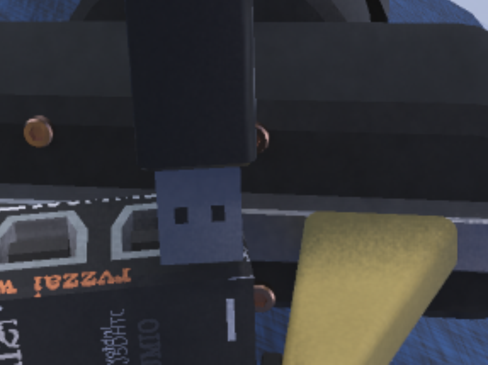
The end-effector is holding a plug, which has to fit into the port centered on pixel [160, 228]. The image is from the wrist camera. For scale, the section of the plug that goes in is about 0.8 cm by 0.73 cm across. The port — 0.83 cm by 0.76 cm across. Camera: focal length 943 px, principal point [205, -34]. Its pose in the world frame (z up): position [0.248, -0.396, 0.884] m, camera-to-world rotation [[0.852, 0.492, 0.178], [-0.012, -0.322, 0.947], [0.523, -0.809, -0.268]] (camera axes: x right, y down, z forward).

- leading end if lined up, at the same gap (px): [158, 205]
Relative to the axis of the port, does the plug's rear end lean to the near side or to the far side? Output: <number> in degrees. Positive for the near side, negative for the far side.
0
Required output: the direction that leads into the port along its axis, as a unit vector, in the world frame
[0.56, 0.00, -0.83]
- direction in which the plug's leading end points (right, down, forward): [0.04, 0.95, 0.32]
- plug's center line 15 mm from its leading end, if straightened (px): [194, 109]
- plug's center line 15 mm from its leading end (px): [194, 109]
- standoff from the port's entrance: 2.9 mm
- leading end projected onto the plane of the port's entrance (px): [202, 266]
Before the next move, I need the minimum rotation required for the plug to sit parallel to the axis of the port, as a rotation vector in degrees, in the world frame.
[0, 0, 0]
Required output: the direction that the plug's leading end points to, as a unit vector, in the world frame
[0.56, 0.00, -0.83]
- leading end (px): [201, 242]
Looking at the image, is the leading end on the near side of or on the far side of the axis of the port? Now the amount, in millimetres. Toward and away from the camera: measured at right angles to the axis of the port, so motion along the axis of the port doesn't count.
near side, 7.2 mm
